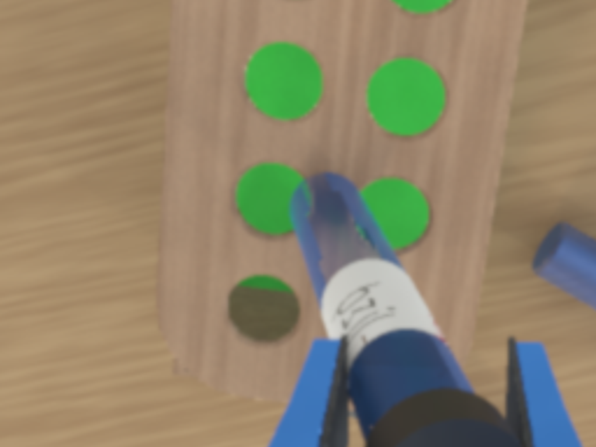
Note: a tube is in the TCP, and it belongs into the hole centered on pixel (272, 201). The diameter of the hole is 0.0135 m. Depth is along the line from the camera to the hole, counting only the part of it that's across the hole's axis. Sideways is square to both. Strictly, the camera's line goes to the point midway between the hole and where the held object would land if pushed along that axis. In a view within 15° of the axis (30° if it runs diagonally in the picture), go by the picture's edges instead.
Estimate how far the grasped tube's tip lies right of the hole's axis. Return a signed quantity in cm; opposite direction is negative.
0.9
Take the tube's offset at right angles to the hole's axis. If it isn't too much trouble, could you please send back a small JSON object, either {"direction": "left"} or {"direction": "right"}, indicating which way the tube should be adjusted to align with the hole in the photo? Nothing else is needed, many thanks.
{"direction": "left"}
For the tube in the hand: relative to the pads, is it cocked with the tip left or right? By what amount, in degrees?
12° left
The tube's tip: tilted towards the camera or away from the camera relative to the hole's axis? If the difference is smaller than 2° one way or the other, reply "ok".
Away
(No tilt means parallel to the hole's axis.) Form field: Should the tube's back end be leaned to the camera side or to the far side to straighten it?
The back end should be leaned 5° to the far side.
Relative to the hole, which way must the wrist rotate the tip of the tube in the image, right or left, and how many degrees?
Right, 11 degrees
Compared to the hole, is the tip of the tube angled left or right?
Left.
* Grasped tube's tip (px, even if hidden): [325, 207]
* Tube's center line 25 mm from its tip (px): [345, 249]
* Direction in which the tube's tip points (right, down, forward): [-0.18, -0.34, 0.92]
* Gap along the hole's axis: 0.1 cm
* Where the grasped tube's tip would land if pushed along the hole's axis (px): [326, 204]
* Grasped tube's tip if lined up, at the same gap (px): [271, 203]
